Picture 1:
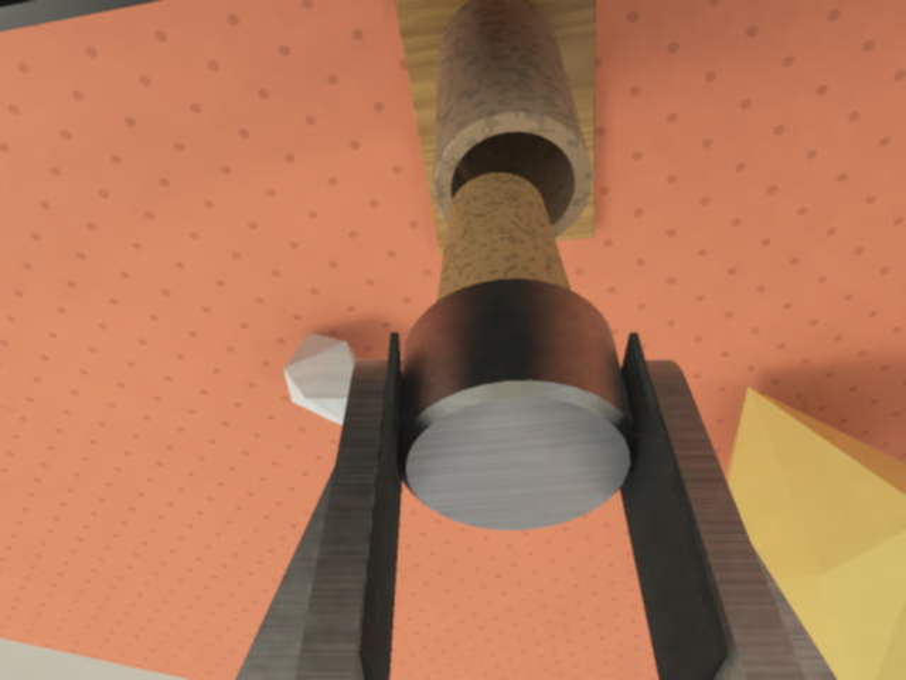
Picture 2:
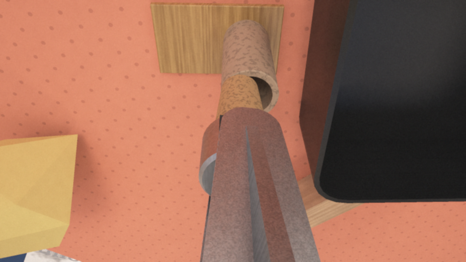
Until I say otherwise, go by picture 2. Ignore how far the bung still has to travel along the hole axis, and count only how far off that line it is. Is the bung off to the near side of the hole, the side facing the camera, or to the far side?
near

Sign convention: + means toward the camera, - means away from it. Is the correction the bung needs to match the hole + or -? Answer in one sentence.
The correction is -.

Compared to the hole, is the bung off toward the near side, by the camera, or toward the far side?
Toward the near side, 2.8 mm.

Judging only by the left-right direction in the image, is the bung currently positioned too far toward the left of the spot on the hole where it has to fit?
Yes

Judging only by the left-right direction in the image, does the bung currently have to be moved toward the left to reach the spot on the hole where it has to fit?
No
